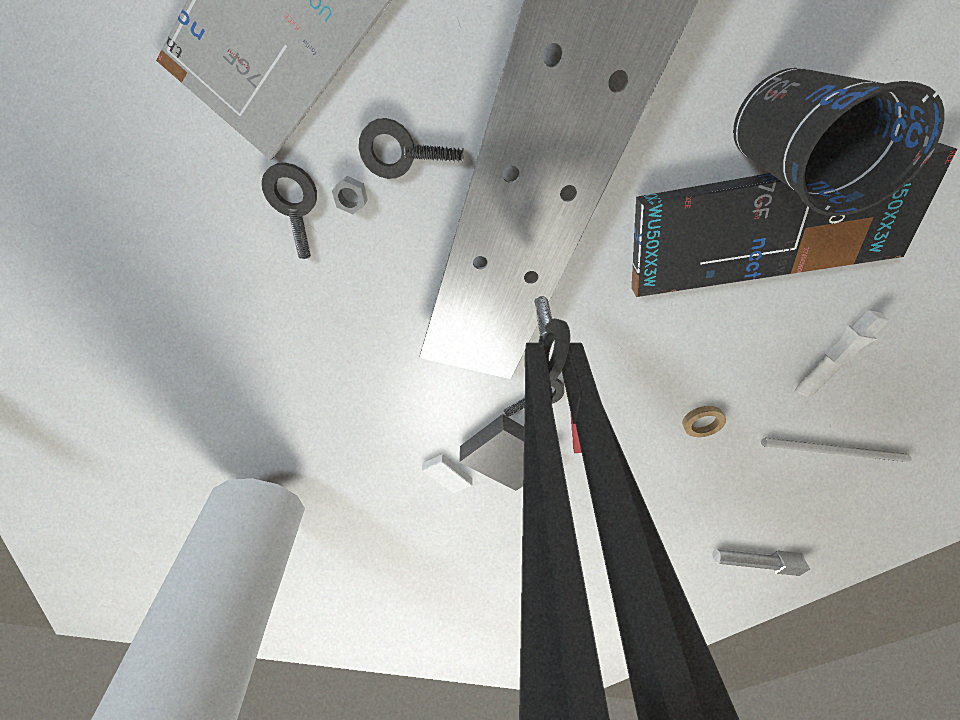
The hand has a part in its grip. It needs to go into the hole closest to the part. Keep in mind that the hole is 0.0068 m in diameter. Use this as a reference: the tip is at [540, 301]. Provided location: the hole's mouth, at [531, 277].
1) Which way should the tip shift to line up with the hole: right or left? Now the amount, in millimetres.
Left, 2.2 mm

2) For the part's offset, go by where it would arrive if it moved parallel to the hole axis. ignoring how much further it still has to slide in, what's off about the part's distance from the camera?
it's too close

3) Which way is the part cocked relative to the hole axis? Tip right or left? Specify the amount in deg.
Left, 0.7°

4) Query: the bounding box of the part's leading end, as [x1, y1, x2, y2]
[533, 295, 547, 307]

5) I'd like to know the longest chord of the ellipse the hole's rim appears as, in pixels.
15 px

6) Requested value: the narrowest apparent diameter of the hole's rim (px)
13 px

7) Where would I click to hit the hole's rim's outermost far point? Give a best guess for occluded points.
[532, 283]

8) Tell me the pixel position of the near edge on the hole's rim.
[529, 271]

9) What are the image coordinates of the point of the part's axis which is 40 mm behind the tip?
[554, 365]

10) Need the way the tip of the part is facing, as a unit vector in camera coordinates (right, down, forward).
[-0.01, -0.65, 0.76]

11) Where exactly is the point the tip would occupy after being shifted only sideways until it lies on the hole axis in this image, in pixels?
[537, 311]

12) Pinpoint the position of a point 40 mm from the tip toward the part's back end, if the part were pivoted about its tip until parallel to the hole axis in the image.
[553, 366]

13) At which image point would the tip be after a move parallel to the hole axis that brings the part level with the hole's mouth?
[534, 267]

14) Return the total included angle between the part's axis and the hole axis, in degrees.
0.7°

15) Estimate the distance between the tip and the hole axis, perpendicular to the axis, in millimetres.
5.1 mm
